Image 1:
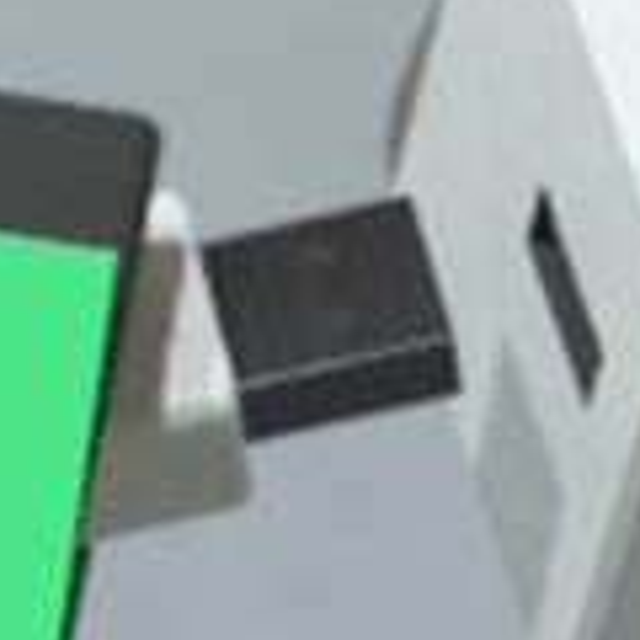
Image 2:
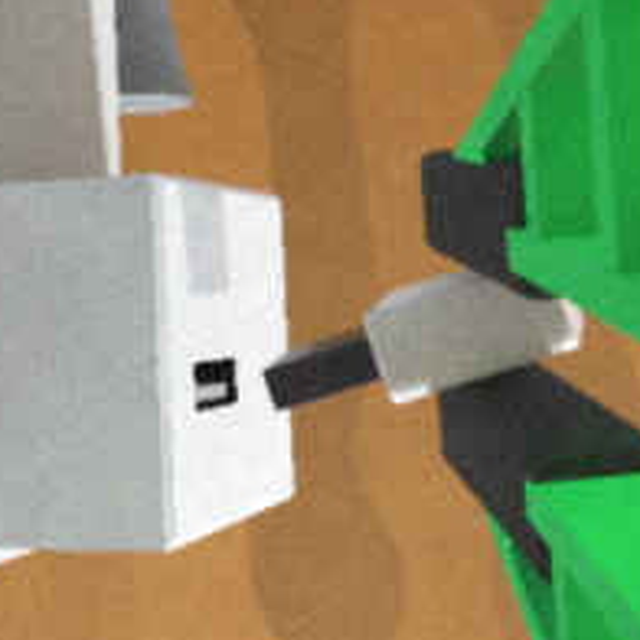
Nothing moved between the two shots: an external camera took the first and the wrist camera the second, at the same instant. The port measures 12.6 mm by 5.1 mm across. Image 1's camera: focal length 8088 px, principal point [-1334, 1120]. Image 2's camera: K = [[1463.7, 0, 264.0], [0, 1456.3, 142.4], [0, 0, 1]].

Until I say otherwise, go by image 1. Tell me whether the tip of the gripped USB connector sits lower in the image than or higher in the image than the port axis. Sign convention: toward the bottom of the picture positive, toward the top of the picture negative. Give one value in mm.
-0.9
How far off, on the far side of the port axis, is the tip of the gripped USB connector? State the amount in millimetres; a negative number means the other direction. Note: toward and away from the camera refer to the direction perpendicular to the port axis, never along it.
+0.8
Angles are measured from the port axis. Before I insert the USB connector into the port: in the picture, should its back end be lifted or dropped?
Lifted
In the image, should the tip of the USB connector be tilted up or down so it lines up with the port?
down
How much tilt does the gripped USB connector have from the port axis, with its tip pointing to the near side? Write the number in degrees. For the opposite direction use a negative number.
+13
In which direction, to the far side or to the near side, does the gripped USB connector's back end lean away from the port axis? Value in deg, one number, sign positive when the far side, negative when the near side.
+13
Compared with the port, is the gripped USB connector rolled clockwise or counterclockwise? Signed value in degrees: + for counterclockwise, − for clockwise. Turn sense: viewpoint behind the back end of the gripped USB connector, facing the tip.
+8
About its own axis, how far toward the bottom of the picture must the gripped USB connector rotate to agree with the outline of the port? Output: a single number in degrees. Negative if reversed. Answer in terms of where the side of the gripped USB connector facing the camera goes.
+8
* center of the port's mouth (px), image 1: [564, 296]
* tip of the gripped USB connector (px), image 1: [438, 292]
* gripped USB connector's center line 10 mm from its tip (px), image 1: [253, 336]
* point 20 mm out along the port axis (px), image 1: [202, 333]
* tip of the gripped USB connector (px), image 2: [281, 380]
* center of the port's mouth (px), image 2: [216, 383]
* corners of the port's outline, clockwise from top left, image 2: [192, 362], [236, 356], [238, 403], [194, 413]
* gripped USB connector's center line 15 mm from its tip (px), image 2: [418, 337]
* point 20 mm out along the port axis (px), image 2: [404, 378]
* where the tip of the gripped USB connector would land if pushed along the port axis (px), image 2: [220, 382]
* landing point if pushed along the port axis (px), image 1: [558, 280]
